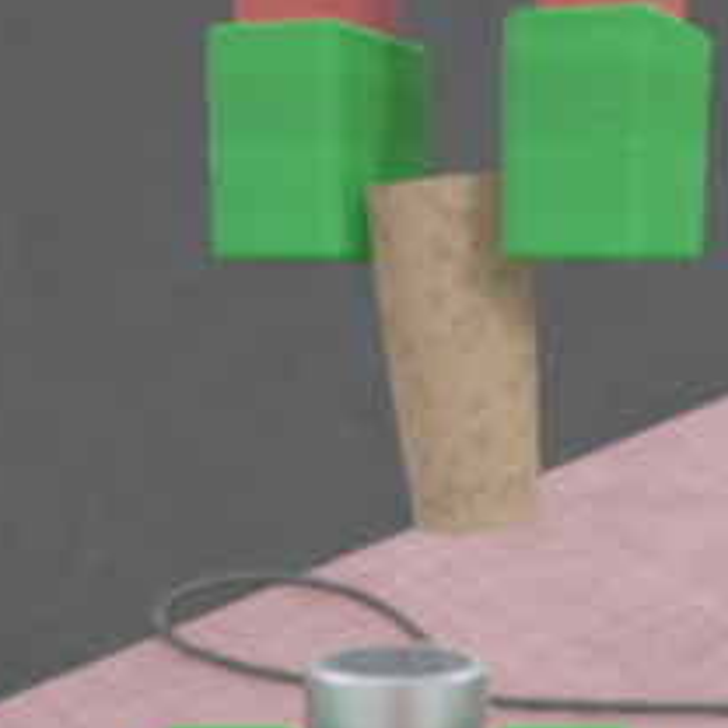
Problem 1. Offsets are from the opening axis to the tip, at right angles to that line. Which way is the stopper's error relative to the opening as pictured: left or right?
Right

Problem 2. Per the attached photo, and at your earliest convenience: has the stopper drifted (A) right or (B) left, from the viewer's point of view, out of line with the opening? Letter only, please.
A

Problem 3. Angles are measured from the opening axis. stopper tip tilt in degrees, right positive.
6.4

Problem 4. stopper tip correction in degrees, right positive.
-6.4

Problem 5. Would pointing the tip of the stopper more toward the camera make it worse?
No

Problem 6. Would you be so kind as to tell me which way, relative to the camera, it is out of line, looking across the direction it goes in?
Away from the camera

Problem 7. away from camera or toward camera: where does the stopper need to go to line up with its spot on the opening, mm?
toward camera, 5.0 mm
